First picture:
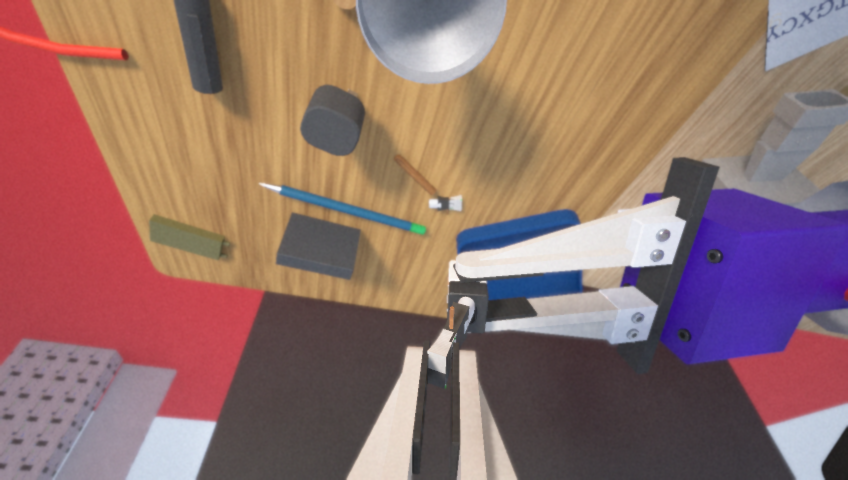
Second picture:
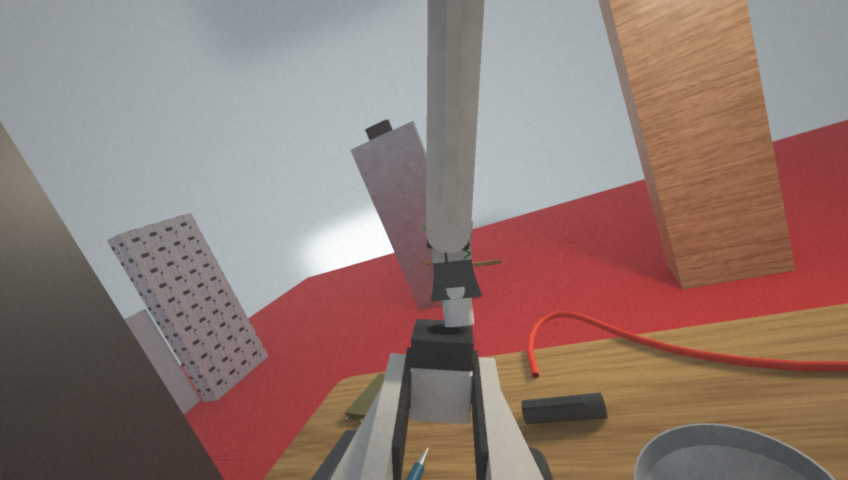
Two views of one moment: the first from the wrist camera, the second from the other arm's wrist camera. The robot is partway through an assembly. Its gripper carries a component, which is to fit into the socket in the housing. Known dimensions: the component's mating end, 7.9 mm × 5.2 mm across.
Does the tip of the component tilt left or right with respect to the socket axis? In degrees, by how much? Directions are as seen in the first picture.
Right, 19°
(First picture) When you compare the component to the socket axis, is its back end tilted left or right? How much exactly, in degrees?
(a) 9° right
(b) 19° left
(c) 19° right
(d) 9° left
b
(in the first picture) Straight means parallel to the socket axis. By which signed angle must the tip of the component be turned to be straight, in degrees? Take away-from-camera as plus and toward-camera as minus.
+7°
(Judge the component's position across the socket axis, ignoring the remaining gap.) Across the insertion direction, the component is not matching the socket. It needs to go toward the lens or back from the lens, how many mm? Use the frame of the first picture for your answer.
Back from the lens, 4 mm.
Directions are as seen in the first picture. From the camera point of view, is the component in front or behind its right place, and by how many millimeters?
In front, 4 mm
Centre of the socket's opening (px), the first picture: (467, 314)
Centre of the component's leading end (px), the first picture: (467, 305)
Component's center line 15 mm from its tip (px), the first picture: (451, 338)
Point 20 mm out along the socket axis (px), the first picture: (469, 356)
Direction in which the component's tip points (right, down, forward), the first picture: [0.40, -0.51, 0.76]
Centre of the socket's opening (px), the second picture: (443, 329)
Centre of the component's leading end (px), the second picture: (459, 325)
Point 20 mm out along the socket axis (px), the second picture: (445, 256)
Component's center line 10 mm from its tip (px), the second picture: (455, 287)
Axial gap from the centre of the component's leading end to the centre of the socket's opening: 1 mm
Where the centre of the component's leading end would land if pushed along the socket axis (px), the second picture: (459, 329)
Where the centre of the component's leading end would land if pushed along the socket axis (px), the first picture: (467, 303)
